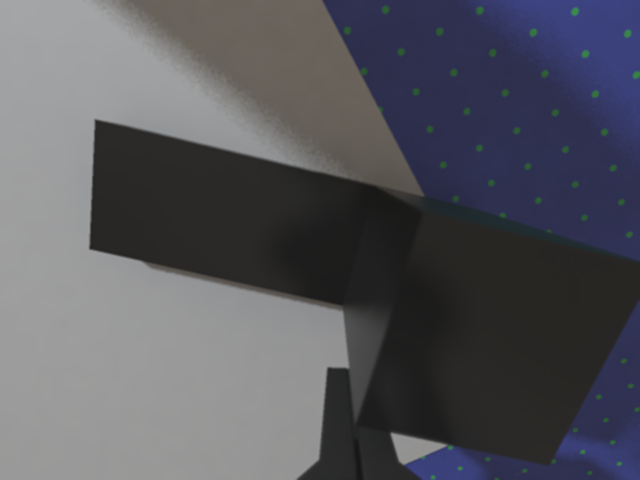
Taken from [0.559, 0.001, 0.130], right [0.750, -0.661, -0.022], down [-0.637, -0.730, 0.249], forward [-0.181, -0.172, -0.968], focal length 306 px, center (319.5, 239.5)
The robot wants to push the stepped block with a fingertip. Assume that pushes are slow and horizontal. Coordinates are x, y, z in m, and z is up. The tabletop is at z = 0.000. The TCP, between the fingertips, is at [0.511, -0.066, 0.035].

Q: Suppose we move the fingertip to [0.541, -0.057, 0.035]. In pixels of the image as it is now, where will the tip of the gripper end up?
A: [398, 325]

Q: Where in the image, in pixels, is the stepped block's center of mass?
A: [363, 260]

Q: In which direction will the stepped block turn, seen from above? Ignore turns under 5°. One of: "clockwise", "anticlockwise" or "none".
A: anticlockwise

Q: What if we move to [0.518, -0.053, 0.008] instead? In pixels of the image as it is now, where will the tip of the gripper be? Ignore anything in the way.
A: [336, 319]

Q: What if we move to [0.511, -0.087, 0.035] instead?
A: [383, 426]

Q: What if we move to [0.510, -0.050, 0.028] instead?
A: [317, 350]

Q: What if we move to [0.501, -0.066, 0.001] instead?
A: [328, 350]
